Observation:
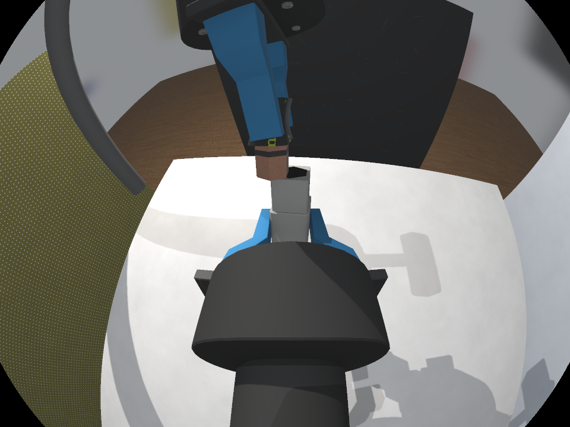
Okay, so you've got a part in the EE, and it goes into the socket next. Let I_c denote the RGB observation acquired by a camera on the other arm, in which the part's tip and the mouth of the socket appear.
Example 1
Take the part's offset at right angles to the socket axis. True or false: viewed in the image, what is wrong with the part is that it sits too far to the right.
False
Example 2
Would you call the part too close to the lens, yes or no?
Yes
